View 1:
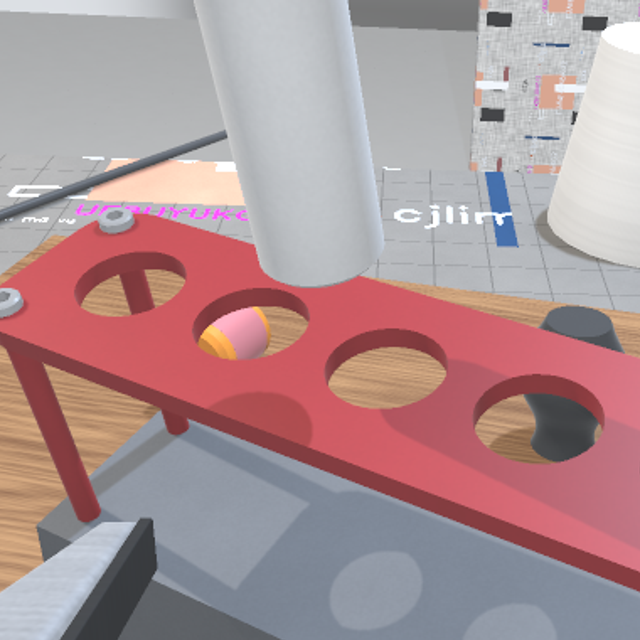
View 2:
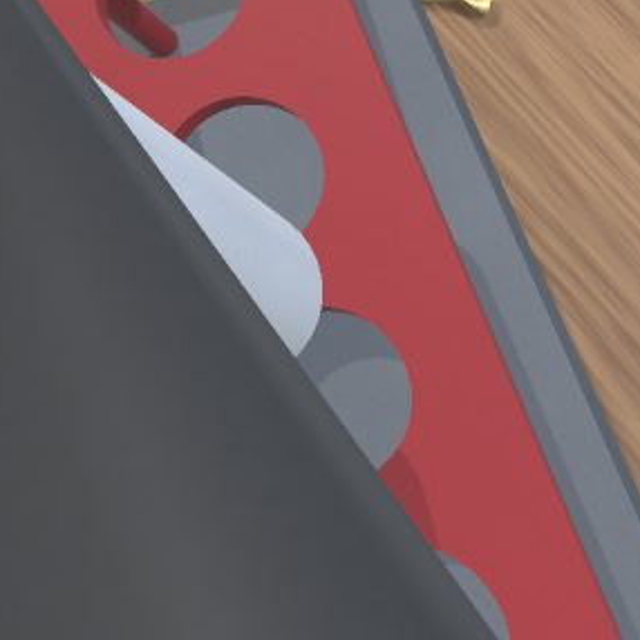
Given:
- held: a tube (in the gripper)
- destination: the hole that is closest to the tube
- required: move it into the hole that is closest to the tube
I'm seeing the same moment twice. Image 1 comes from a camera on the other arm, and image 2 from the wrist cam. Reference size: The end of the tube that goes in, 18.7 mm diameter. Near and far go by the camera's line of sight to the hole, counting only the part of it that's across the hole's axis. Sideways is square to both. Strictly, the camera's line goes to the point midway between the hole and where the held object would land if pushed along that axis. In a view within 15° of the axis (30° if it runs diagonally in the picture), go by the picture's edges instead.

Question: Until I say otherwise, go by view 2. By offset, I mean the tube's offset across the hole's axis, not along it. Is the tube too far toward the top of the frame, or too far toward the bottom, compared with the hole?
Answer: Too far toward the top
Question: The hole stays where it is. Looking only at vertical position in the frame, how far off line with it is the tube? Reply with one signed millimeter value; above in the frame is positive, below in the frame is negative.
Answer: +5.5 mm
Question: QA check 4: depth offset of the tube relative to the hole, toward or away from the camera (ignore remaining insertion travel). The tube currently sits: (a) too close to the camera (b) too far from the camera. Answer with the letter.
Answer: b
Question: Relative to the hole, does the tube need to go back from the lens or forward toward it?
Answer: Forward toward the lens, 6.7 mm.
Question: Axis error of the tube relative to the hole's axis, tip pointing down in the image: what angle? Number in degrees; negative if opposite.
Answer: 1
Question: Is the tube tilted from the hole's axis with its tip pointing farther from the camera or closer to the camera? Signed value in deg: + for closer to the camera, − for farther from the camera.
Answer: 2
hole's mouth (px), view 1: [386, 366]
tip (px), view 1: [322, 254]
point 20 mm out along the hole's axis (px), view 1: [374, 261]
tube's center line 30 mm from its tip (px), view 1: [283, 60]
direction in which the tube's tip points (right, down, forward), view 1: [0.09, 0.74, 0.67]
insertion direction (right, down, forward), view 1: [0.04, 0.74, 0.67]
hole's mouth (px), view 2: [319, 394]
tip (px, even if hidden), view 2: [235, 294]
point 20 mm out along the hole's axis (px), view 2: [267, 370]
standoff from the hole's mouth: 1.91 cm
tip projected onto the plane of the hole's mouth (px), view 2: [286, 322]
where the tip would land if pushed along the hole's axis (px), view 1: [337, 354]
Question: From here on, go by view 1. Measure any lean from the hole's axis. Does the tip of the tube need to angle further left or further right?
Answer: Further left
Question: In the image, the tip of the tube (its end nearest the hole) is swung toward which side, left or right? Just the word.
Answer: right
